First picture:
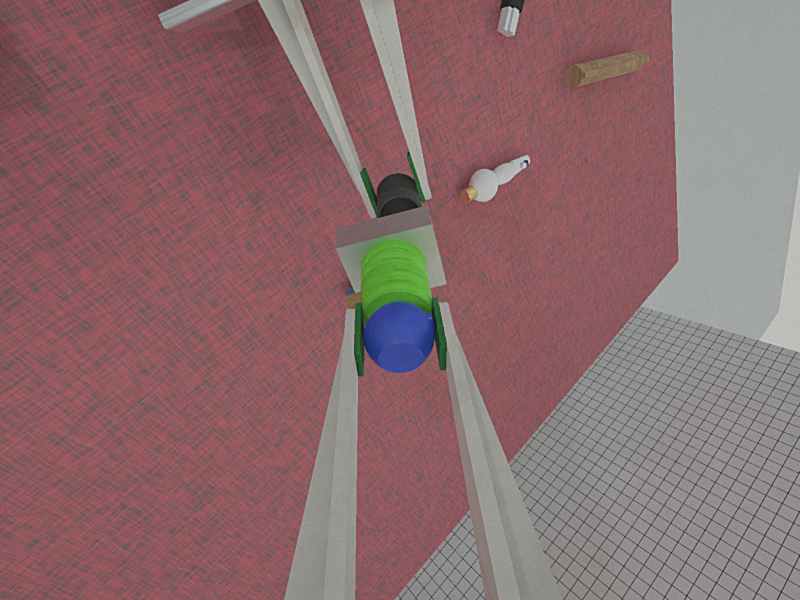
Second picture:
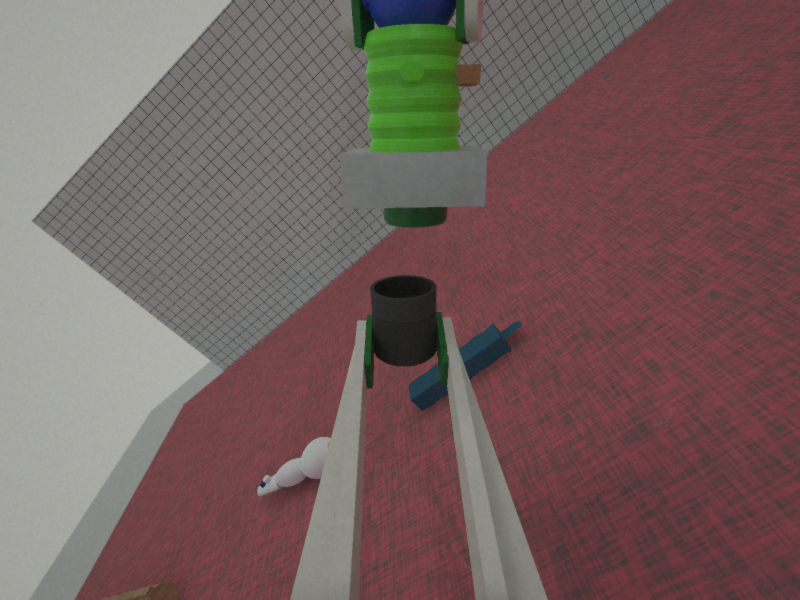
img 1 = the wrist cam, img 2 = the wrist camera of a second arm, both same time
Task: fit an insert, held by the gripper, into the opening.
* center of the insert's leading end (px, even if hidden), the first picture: [391, 238]
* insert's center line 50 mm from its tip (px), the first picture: [397, 321]
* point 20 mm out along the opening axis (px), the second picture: [401, 225]
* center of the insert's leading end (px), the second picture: [415, 221]
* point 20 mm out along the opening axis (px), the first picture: [403, 239]
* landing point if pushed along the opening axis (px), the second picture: [417, 290]
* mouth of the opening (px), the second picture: [403, 286]
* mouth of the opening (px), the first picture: [400, 215]
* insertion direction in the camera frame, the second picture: [0.03, 0.92, 0.40]

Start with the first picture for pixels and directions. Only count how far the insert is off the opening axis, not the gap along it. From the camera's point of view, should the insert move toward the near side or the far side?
Toward the far side.

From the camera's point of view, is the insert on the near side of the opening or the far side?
The near side.
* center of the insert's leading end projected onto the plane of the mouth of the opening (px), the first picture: [389, 212]

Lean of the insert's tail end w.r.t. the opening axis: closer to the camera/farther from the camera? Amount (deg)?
farther, 2°
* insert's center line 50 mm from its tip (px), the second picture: [413, 24]

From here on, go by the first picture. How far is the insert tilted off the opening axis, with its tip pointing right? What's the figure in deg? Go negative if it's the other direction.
0

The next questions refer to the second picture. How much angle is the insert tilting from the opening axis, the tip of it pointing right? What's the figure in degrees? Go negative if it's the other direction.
0

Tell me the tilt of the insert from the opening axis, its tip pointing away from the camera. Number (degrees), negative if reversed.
-2

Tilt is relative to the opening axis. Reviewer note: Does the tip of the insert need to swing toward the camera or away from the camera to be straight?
The tip needs to swing 2° away from the camera.
